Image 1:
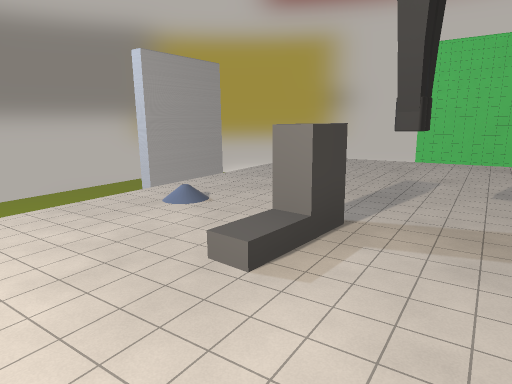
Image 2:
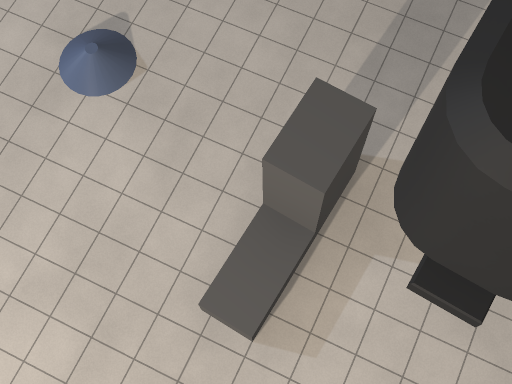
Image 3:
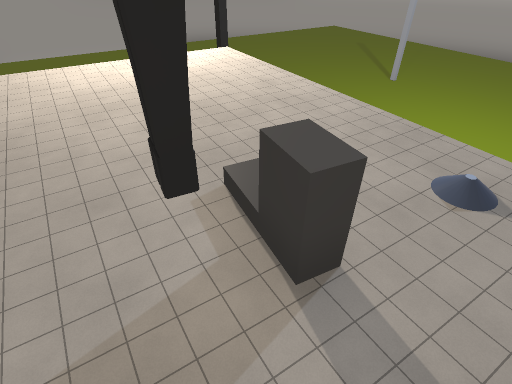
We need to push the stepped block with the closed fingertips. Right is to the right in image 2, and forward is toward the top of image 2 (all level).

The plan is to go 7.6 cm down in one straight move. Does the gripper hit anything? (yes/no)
yes
